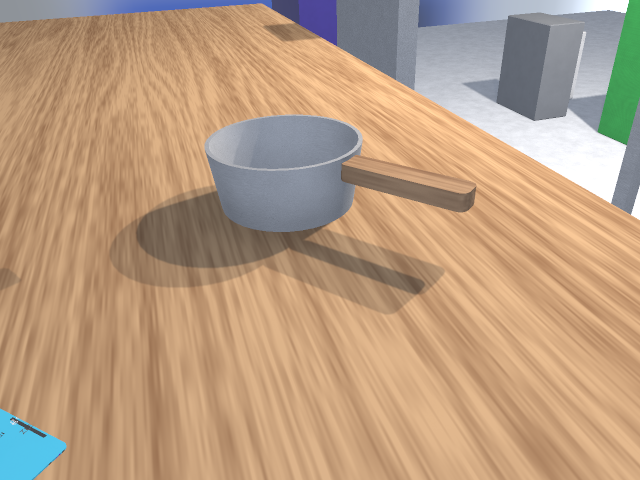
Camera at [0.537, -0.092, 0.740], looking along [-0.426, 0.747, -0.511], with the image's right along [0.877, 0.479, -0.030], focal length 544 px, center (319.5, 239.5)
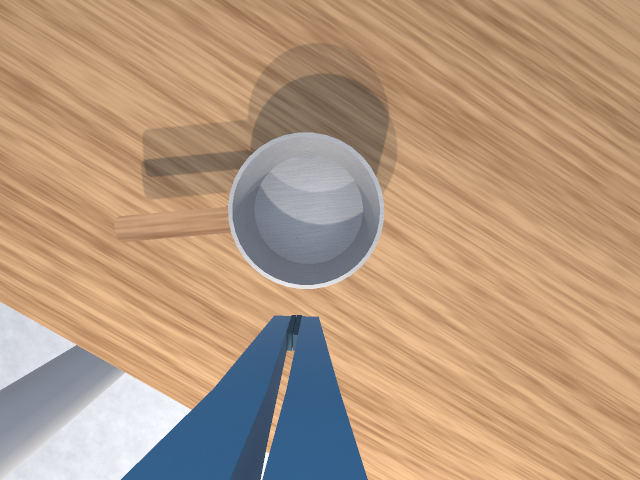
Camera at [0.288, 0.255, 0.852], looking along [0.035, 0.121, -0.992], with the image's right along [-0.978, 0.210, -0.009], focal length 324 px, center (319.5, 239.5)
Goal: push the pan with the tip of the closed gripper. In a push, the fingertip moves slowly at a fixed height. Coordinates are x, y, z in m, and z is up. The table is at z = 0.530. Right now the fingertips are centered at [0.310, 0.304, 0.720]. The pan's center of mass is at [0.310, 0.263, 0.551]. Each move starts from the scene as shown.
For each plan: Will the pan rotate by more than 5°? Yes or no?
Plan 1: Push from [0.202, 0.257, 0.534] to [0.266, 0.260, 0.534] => No
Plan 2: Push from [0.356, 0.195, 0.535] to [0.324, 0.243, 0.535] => No
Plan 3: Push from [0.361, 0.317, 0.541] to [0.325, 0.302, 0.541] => Yes
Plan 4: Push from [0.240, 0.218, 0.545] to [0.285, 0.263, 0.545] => Yes
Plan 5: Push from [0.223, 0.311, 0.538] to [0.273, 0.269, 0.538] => Yes
